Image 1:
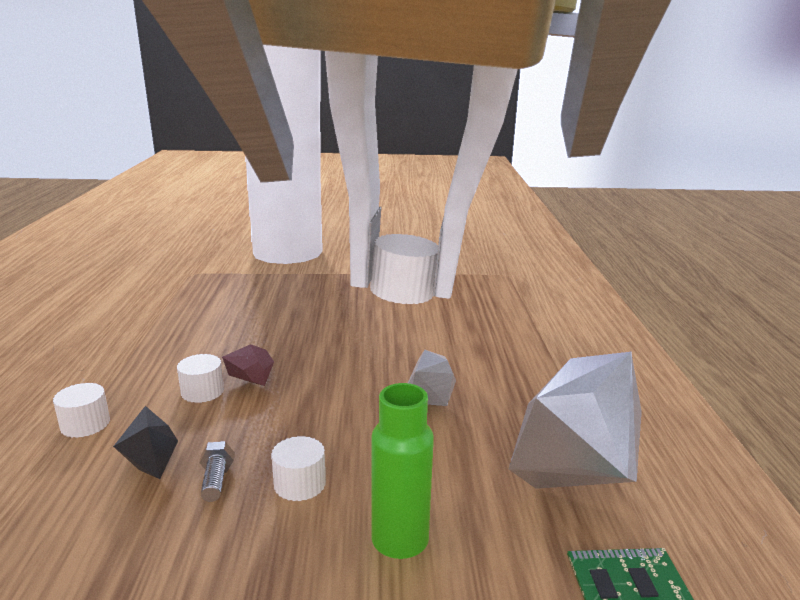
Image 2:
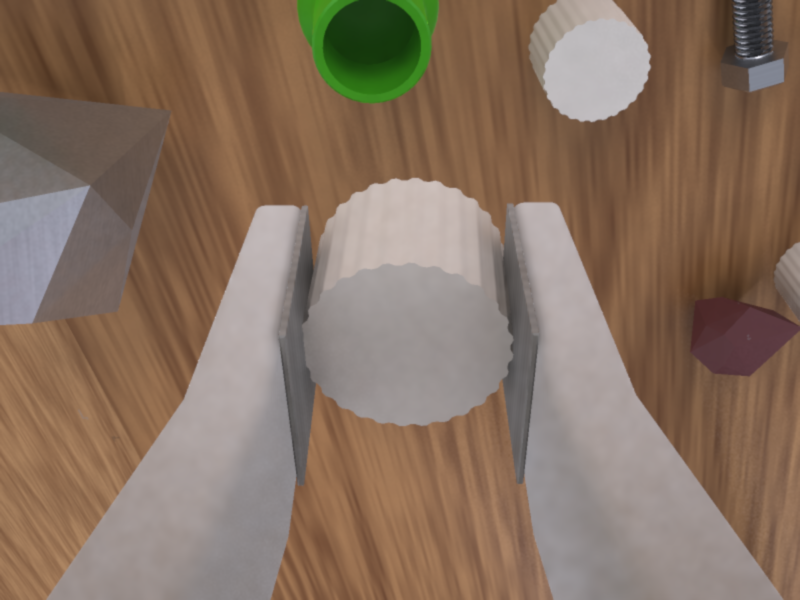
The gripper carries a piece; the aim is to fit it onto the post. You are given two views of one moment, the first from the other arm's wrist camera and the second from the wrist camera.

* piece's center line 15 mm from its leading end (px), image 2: (406, 342)
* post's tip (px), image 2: (372, 48)
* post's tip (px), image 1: (403, 395)
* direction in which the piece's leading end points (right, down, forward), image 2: [0.04, -0.60, 0.80]
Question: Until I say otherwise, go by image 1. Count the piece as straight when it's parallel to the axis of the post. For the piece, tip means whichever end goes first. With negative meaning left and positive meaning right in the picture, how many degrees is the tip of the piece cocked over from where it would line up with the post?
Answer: -5.7°
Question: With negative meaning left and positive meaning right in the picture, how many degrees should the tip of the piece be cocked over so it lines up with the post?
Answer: 5.7°
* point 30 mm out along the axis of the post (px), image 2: (381, 146)
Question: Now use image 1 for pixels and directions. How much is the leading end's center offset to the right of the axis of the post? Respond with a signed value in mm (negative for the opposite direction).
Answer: -1.4
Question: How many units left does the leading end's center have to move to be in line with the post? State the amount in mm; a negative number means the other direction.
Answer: -1.4
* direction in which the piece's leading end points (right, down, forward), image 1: [-0.12, 0.90, 0.42]
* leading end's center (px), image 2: (411, 259)
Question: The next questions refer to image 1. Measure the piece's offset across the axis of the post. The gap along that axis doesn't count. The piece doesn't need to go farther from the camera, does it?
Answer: No, it doesn't.
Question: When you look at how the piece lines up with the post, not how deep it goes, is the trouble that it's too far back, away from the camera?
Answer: Yes
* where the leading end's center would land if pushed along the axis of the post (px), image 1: (400, 374)
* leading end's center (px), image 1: (401, 290)
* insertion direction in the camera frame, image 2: [-0.06, -0.60, 0.80]
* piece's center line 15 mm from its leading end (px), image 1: (407, 248)
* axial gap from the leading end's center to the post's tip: 32.9 mm
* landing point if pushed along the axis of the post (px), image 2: (395, 134)
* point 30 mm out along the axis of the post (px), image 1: (405, 315)
